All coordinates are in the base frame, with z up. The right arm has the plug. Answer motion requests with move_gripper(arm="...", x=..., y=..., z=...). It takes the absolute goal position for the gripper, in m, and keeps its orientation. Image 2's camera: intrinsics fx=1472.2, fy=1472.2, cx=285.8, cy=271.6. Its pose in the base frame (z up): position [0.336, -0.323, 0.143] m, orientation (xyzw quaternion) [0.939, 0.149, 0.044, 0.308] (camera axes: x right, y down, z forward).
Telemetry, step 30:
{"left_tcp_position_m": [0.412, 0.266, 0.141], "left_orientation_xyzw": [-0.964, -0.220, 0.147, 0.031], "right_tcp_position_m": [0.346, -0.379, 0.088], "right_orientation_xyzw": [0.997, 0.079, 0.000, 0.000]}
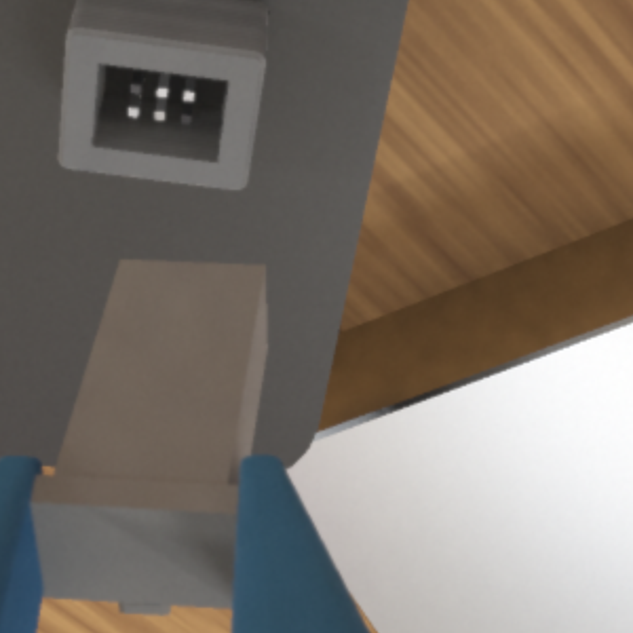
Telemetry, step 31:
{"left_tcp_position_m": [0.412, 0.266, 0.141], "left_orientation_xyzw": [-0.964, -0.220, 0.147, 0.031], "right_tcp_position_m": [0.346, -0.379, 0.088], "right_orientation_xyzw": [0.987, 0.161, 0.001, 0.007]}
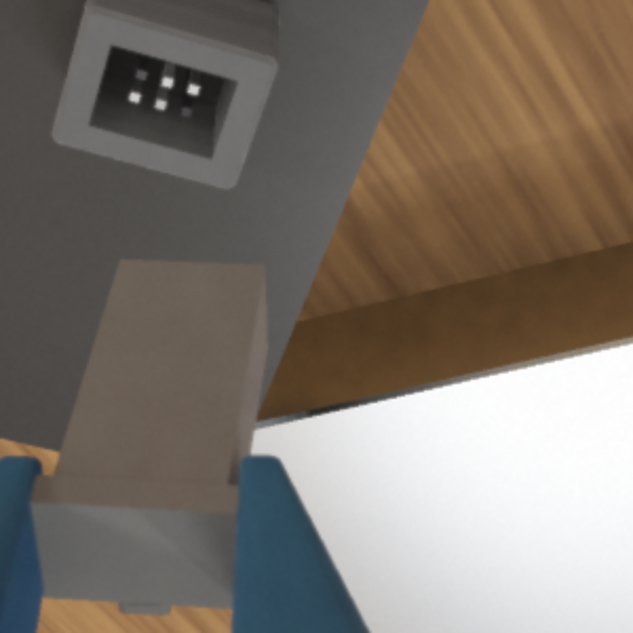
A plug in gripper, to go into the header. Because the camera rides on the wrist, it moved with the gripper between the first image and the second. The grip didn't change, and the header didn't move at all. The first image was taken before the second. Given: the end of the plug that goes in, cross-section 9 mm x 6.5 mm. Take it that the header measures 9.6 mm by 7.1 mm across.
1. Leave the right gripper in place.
move_gripper(arm="right", x=0.346, y=-0.379, z=0.088)
